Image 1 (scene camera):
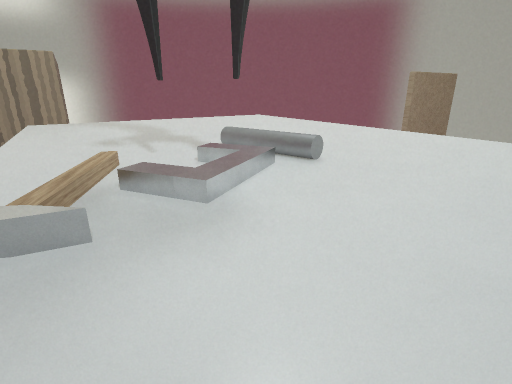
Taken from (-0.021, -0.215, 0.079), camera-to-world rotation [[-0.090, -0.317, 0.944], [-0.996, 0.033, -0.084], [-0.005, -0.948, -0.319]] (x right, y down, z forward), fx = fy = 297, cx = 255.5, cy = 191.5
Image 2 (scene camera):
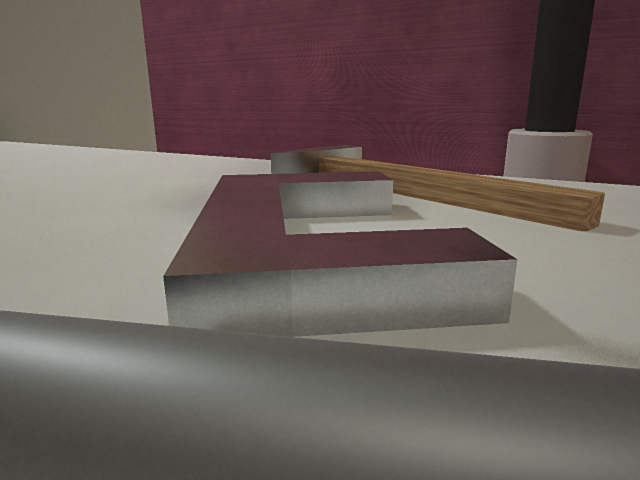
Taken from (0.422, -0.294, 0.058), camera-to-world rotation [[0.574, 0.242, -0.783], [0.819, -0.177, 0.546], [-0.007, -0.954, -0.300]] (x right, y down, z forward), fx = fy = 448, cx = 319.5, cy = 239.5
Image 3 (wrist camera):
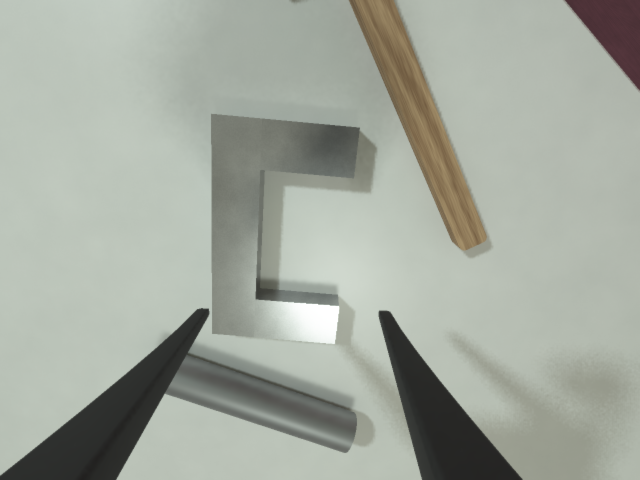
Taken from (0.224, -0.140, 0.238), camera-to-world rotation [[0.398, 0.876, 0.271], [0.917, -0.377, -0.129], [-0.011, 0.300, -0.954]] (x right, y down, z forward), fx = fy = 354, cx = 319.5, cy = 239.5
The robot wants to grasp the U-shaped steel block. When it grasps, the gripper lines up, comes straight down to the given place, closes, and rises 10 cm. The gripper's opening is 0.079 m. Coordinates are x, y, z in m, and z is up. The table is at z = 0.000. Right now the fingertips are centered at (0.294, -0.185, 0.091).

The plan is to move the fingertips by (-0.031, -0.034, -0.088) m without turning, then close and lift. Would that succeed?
Yes

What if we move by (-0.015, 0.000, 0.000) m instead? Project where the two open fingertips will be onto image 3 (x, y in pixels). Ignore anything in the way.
(193, 285) and (367, 287)

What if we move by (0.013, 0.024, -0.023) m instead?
(275, 294) and (424, 296)
